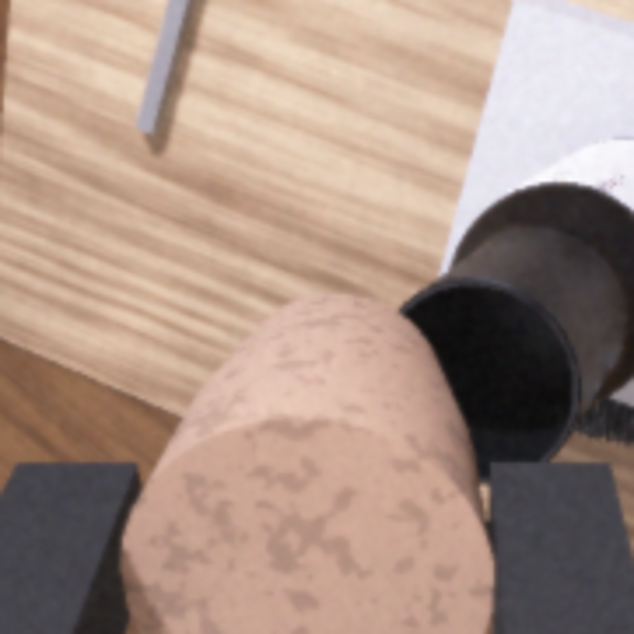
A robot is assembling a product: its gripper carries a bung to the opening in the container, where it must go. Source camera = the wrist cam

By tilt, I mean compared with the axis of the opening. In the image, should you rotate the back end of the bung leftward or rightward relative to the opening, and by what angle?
Leftward, 18.4°
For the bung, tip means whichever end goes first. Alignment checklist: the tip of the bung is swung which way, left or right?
left
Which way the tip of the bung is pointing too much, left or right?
It points too much to the left.
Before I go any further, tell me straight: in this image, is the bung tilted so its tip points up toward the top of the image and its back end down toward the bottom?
Yes
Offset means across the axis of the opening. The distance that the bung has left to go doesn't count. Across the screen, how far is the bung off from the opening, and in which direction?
4.9 mm to the left
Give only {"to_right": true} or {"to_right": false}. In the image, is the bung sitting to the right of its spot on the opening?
{"to_right": false}
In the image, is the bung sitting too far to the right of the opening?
No
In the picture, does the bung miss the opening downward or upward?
It misses upward in the picture.
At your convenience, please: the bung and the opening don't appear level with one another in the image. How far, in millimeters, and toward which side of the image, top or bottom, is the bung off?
Toward the top, 13.0 mm
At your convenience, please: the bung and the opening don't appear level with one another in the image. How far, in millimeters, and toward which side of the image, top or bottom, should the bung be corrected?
Toward the bottom, 13.0 mm
